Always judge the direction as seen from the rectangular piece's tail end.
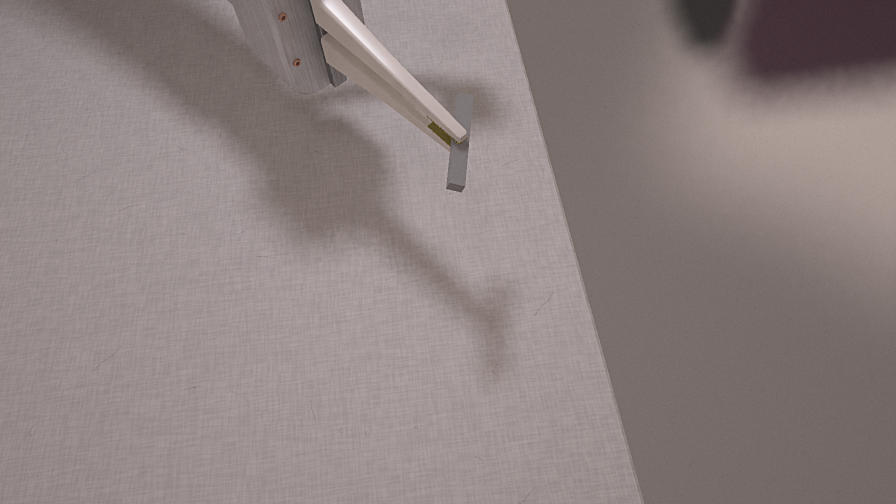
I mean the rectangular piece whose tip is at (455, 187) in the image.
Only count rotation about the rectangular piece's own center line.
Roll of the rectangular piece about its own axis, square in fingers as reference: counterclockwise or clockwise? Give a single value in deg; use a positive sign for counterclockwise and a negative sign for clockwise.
18

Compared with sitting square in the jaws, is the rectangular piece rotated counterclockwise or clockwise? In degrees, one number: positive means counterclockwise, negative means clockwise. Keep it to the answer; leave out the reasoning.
18
